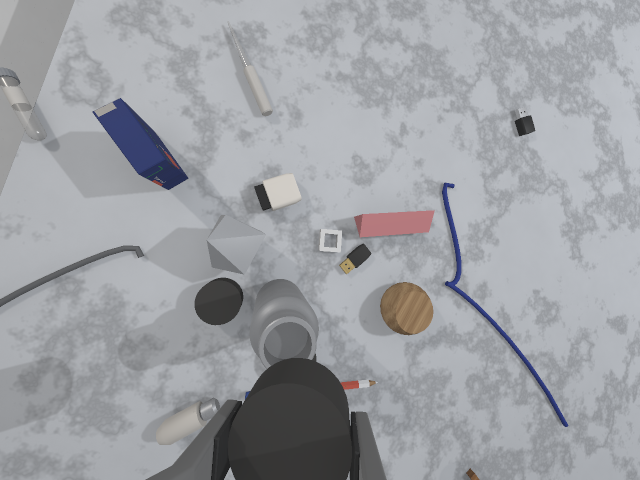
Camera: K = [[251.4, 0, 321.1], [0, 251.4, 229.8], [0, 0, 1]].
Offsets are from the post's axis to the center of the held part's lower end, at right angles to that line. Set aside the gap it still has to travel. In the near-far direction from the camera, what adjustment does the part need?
Move it nearer the camera.
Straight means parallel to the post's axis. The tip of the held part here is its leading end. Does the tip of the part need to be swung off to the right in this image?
No.
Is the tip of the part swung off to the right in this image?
Yes.
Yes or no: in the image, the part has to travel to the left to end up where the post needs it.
No
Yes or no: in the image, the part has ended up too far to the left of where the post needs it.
Yes
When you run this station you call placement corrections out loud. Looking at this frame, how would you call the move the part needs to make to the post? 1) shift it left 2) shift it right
2
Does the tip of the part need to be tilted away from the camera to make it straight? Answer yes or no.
no
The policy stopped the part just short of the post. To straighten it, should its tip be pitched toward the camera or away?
Its tip should be pitched toward the camera.
